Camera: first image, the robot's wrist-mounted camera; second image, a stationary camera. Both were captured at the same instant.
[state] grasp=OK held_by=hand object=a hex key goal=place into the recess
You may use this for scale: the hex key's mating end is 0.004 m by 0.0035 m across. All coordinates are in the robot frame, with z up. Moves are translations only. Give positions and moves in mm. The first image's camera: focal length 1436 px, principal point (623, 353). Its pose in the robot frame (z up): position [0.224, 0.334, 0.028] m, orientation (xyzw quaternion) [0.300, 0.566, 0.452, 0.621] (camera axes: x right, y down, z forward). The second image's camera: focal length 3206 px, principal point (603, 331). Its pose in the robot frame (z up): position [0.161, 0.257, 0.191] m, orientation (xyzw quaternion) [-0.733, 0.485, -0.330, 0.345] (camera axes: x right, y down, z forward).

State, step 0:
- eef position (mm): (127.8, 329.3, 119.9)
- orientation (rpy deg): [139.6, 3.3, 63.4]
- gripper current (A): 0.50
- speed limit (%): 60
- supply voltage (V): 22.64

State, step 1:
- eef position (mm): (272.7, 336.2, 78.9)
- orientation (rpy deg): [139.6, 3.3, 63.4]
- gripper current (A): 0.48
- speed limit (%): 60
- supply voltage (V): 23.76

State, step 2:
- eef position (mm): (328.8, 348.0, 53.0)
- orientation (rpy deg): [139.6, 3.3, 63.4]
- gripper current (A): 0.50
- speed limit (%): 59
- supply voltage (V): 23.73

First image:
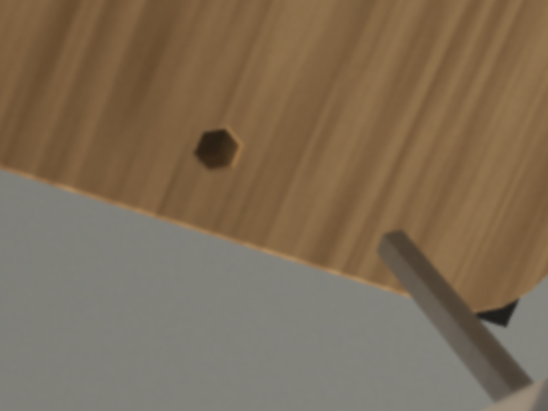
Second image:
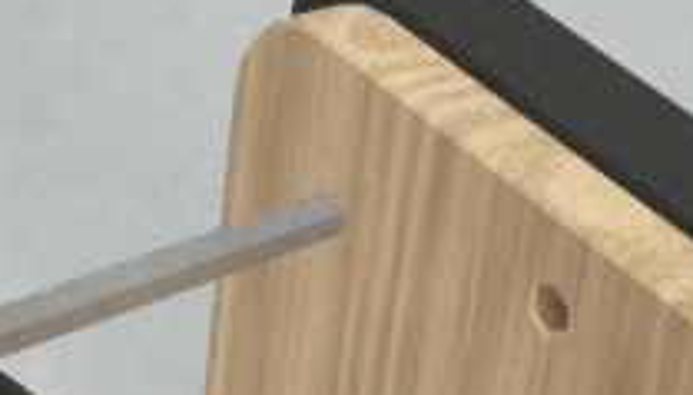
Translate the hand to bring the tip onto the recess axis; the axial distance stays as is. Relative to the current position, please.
(-9.1, -15.0, -1.7)
